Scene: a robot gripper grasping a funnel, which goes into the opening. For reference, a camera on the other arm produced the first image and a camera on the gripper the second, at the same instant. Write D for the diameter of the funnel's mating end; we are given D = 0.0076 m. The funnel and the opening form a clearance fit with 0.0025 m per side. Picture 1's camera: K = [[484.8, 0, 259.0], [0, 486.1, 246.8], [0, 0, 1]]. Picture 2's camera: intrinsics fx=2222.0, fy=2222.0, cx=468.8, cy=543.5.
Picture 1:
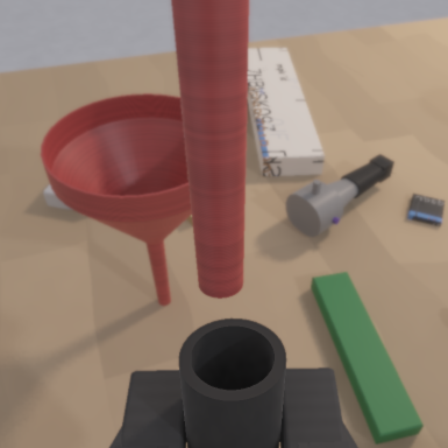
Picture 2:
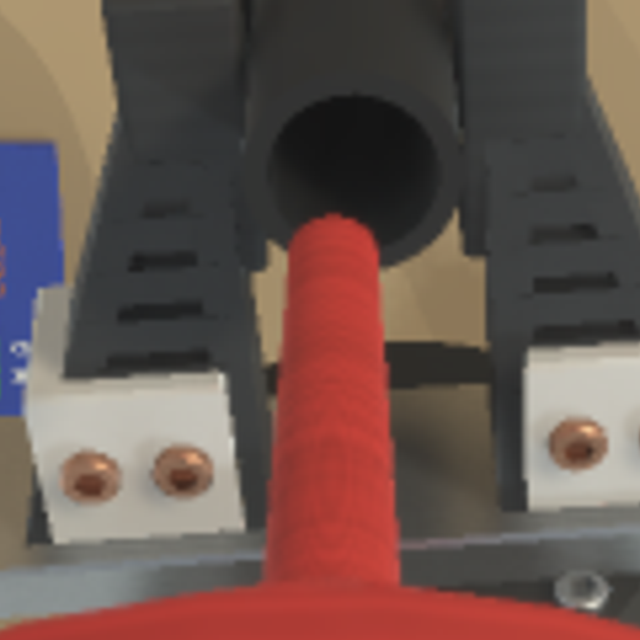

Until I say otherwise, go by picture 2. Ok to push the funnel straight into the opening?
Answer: Yes. It's lined up and straight, so slide it straight in.
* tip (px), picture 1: (221, 283)
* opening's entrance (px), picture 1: (232, 355)
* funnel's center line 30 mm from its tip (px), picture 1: (212, 49)
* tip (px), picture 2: (333, 256)
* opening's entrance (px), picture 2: (353, 174)
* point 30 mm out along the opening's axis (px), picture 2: (359, 391)
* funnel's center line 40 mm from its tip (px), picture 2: (331, 619)
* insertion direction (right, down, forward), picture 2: [-0.05, -0.58, 0.81]
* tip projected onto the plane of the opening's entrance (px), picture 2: (332, 168)
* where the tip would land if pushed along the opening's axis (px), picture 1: (223, 352)
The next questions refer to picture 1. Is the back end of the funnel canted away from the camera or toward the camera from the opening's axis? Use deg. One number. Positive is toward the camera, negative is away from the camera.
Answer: 0
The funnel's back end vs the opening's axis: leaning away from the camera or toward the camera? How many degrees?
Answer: 0°
